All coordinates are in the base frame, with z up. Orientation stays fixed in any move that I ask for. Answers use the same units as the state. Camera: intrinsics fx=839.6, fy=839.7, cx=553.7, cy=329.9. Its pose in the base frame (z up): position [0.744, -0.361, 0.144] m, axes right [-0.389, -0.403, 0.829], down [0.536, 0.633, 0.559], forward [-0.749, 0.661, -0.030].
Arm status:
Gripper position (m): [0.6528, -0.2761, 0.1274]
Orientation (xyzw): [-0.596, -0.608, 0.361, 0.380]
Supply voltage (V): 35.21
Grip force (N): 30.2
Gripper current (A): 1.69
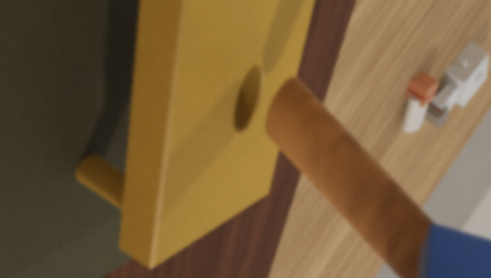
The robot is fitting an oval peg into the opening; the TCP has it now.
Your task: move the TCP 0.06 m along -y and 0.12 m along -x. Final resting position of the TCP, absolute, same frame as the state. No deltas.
[0.5328, -0.3361, 0.1274]
